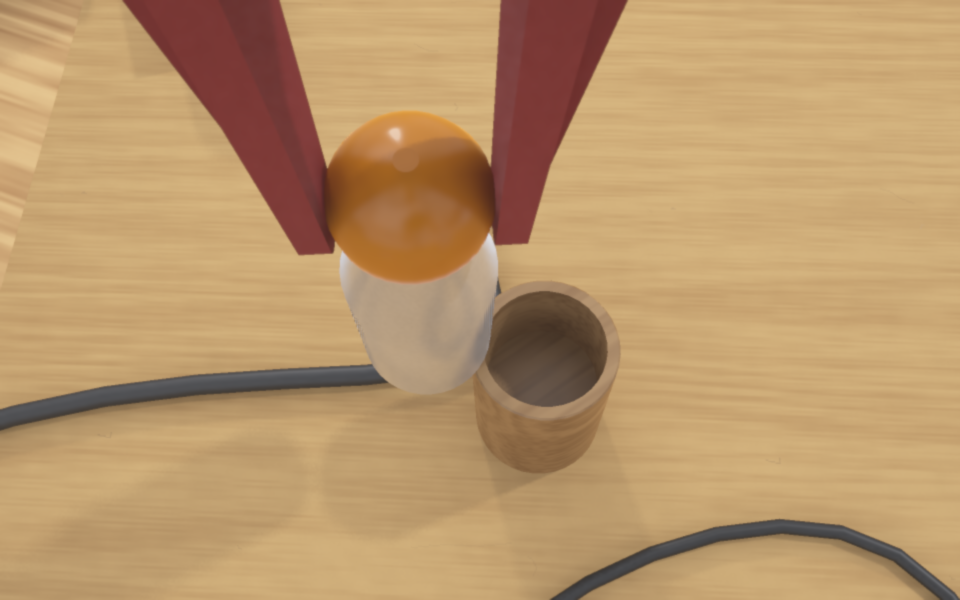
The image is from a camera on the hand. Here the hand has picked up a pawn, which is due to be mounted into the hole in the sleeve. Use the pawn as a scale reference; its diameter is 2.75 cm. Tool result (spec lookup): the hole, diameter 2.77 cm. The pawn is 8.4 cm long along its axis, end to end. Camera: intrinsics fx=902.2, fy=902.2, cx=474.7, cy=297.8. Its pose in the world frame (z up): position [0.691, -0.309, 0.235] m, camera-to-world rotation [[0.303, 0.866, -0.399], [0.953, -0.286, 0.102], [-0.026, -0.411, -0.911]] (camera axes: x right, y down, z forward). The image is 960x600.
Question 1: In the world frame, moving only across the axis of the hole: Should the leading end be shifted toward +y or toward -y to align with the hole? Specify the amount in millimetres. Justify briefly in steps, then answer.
Move to the right ≈ 26.0 mm, along [0.27, 0.96, 0.00]
Move further from the camera ≈ -2.0 mm, along [-0.96, 0.27, 0.00]
y: 26.0 × 0.96 + -2.0 × 0.27 = 24.4 mm
Final answer: +y, 24.4 mm
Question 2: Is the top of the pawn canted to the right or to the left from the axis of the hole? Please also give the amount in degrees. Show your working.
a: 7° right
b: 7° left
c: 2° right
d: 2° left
Leading end at [427, 333]
50 mm back along its center line: [417, 252]
If it were straight, that would be at [405, 221]
The difference has a component of 11.8 px to the right
At about 5.99 px/mm, that's 11.8 / 5.99 = 2.0 mm
Its top leans asin(2.0 / 50) = 2° that way, so its leading end points to the left
Final answer: c
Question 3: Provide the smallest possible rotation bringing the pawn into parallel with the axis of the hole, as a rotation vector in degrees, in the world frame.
[0, -7, 0]
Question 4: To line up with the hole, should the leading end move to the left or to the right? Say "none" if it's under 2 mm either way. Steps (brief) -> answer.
Leading end at [427, 333], hole at [545, 347]
Gap along the axis ≈ 6.1 mm
Pushed straight in, it lands at [429, 343]
Its miss has a component of 115.9 px to the left
Scale that way ≈ 4.46 px/mm
Offset = 115.9 / 4.46 = 26.0 mm
Final answer: right
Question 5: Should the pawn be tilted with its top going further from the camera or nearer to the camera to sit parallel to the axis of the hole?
further
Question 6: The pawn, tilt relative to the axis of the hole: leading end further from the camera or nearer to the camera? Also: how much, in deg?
further, 7°
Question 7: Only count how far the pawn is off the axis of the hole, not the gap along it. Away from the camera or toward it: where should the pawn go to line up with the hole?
Toward it
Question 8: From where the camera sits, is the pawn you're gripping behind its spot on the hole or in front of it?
Behind
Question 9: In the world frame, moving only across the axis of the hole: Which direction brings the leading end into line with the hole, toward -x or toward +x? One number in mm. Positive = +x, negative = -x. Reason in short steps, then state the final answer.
Move to the right ≈ 26.0 mm, along [0.27, 0.96, 0.00]
Move further from the camera ≈ -2.0 mm, along [-0.96, 0.27, 0.00]
x: 26.0 × 0.27 + -2.0 × -0.96 = 8.9 mm
Final answer: 8.9
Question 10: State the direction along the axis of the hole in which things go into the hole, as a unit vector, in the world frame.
[0.00, 0.00, -1.00]
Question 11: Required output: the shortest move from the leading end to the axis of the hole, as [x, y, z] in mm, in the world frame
[9.1, 24.4, 0.0]
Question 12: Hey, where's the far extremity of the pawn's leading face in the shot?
[426, 275]
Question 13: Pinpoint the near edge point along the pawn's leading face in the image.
[428, 392]
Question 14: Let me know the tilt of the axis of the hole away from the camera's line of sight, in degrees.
21°
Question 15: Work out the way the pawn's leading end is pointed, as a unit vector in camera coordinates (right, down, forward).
[-0.02, 0.30, 0.95]
